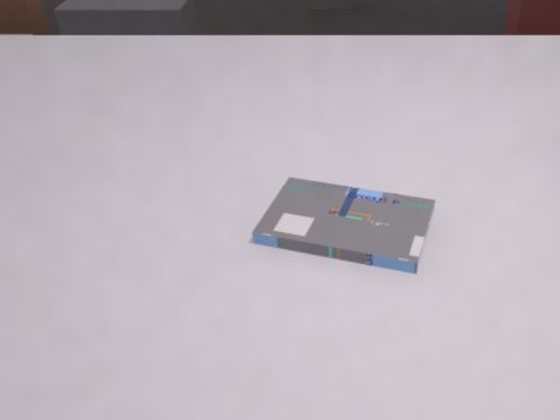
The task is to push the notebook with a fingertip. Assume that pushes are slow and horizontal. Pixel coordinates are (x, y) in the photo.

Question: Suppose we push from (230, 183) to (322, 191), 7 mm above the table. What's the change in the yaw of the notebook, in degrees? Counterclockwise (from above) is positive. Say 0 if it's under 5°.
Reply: -14
